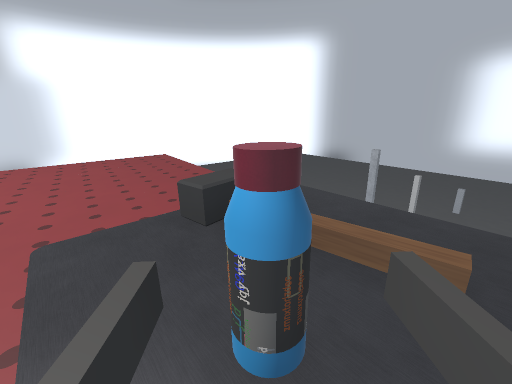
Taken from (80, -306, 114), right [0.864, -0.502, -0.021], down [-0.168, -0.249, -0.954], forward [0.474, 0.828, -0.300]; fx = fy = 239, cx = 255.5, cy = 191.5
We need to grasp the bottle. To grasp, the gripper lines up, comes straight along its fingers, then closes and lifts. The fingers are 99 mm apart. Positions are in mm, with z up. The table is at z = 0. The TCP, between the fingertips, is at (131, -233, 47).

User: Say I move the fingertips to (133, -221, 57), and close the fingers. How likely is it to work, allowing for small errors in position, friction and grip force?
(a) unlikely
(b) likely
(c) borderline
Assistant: b

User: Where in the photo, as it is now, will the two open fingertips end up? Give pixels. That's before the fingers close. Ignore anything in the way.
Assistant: (159, 246) and (368, 239)
